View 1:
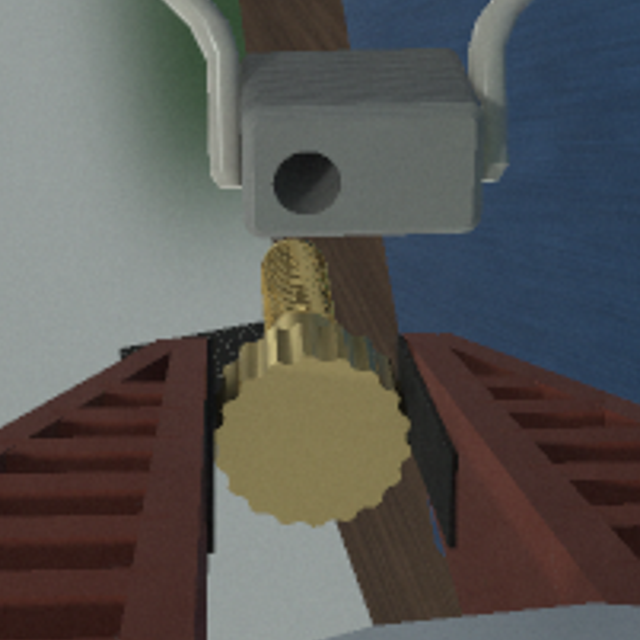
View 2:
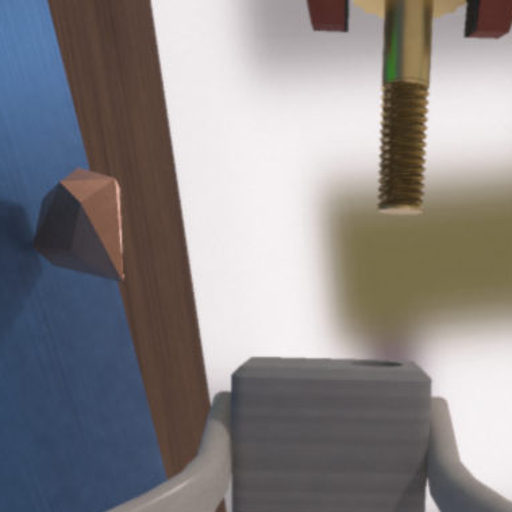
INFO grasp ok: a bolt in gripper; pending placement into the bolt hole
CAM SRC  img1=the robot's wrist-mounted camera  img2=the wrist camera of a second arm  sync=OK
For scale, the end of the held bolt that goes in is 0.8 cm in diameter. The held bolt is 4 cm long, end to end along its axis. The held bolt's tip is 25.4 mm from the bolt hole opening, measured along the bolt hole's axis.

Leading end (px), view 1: (293, 267)
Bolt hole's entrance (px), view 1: (307, 183)
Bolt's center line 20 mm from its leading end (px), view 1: (302, 346)
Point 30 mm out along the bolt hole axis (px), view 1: (321, 281)
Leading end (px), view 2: (400, 211)
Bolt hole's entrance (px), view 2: (376, 363)
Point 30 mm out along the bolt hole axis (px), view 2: (383, 181)
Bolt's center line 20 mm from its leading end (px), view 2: (405, 82)
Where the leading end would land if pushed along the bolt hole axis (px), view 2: (394, 364)
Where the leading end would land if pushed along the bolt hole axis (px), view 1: (284, 185)
